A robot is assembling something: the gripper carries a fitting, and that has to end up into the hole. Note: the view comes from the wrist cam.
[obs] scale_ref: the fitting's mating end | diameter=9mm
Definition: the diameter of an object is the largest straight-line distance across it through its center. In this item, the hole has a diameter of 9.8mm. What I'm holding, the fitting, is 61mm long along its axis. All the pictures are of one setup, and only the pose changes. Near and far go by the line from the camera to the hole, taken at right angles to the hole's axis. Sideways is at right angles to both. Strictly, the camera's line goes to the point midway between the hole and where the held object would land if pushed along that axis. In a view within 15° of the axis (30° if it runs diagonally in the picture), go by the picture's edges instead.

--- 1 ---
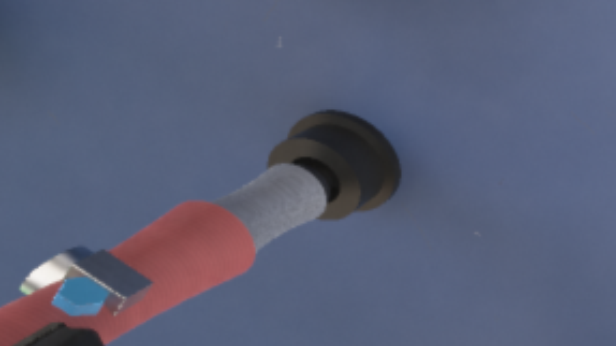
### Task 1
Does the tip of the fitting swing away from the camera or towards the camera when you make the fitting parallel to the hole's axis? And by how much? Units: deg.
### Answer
1° towards
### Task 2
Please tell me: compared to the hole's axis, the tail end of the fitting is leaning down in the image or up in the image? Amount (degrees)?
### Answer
2° up

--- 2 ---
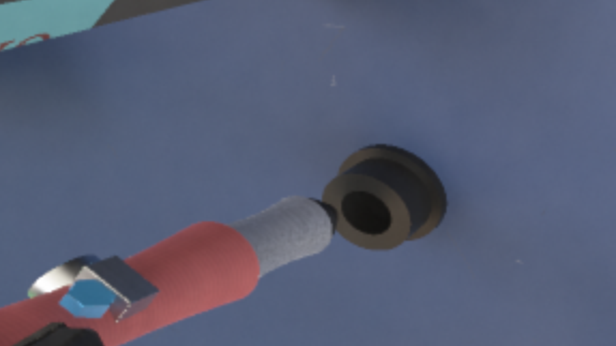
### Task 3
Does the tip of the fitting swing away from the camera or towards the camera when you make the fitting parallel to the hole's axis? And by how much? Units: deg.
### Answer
6° towards
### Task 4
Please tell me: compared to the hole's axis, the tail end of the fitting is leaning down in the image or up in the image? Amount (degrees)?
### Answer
9° up

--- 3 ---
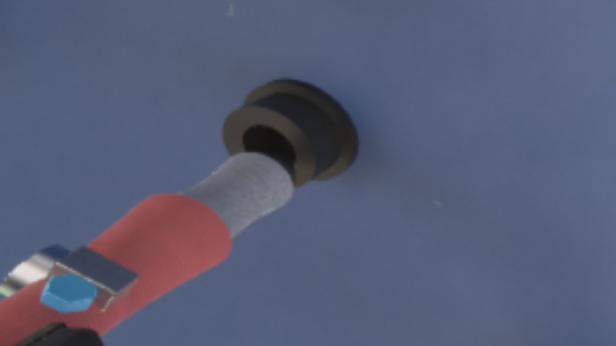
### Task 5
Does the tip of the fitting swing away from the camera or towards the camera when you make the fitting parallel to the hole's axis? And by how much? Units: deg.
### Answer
6° towards

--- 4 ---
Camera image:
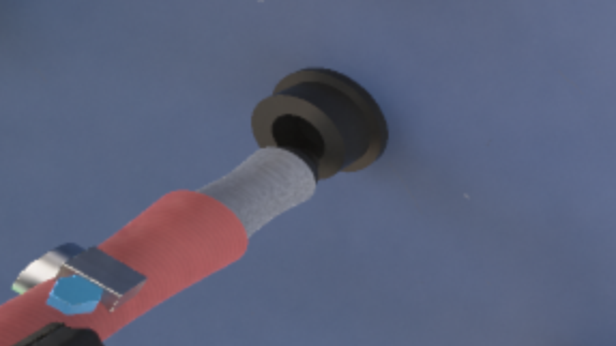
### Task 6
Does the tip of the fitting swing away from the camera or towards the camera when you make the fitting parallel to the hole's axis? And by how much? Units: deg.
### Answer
2° towards
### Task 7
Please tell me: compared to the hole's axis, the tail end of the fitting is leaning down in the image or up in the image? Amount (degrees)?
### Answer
2° down

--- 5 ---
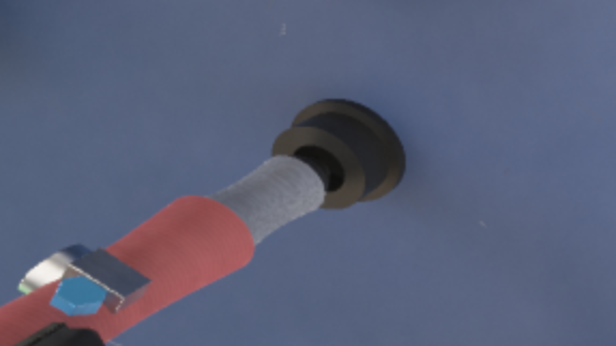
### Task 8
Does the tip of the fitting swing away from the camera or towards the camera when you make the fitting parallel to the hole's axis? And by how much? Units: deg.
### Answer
0°
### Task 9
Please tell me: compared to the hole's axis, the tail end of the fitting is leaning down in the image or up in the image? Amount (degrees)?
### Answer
0°

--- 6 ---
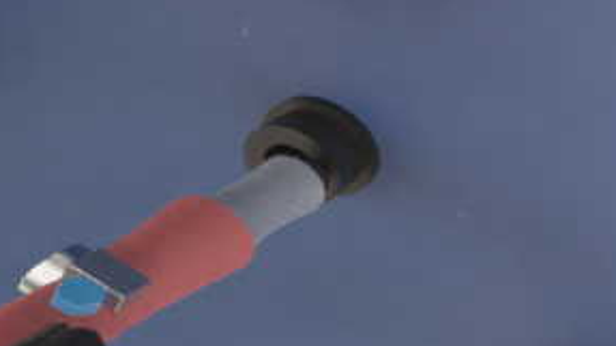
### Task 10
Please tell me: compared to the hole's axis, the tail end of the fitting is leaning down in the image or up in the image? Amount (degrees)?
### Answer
3° up

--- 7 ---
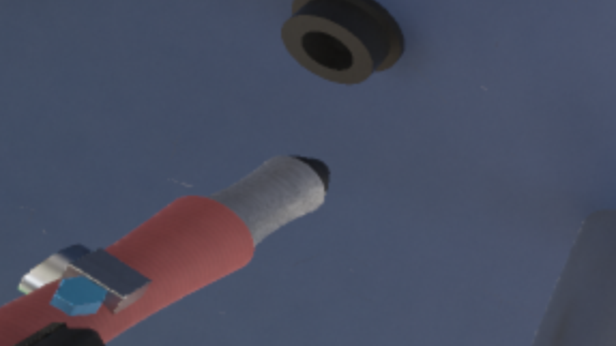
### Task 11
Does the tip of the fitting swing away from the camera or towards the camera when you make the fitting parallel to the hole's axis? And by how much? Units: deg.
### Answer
12° towards
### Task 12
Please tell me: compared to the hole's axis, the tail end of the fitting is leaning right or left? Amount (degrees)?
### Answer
15° left

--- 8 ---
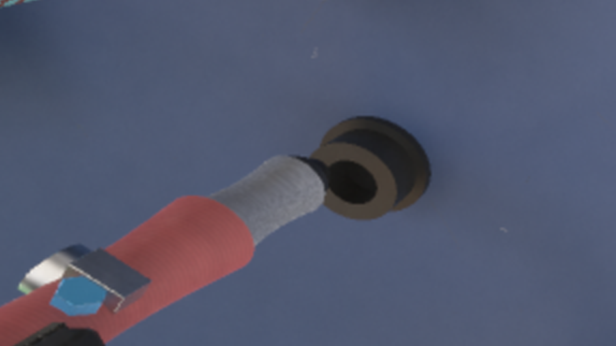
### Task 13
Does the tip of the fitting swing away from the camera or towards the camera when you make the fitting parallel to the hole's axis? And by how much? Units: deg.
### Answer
3° away
